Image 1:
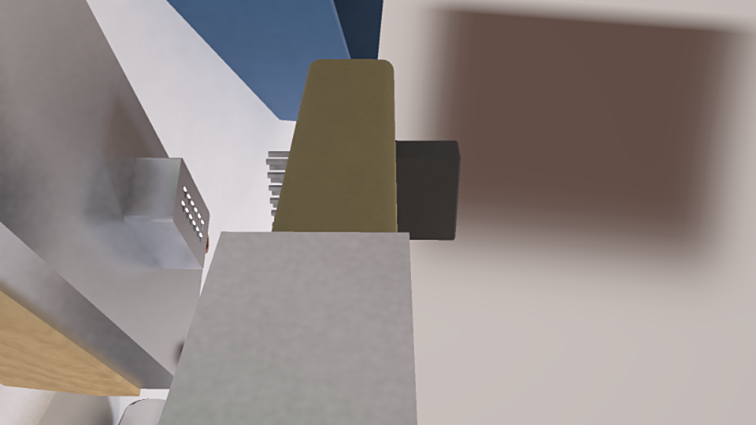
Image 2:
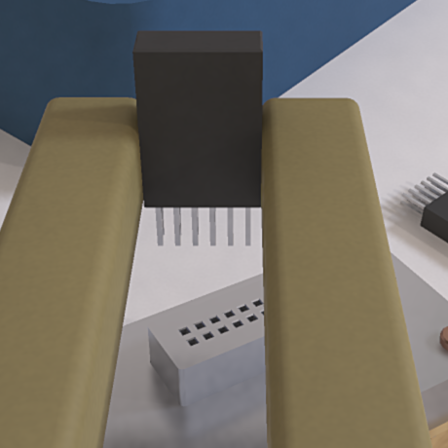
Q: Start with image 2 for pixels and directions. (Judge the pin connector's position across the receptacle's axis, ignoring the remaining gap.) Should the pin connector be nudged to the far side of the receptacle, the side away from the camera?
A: No
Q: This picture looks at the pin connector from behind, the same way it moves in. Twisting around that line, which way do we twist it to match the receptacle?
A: Counterclockwise.
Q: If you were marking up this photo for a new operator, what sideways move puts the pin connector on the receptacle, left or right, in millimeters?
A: Right, 3 mm
